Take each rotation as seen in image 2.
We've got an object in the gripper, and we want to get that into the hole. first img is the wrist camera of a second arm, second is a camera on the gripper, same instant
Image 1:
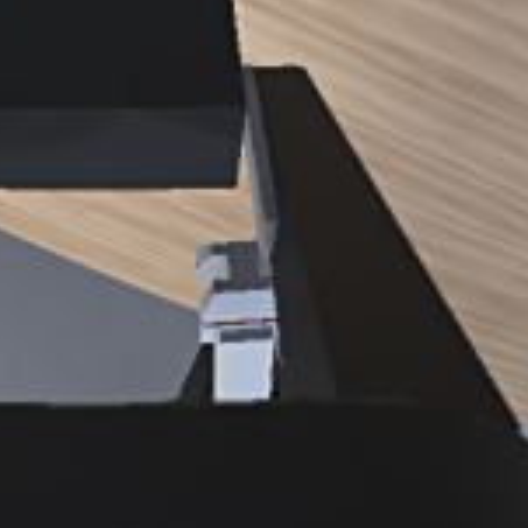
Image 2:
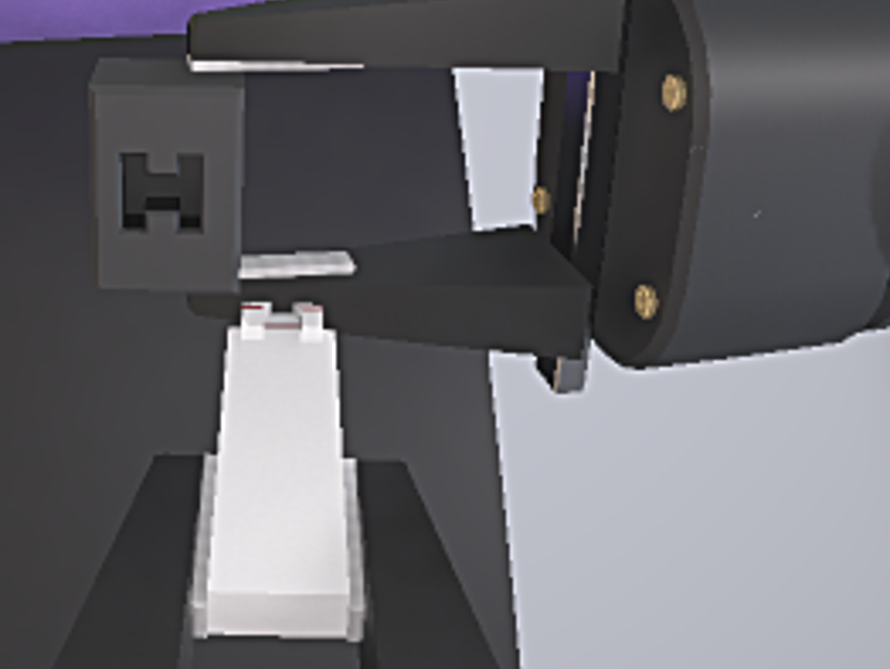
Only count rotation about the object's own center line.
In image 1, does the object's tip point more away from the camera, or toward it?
Toward
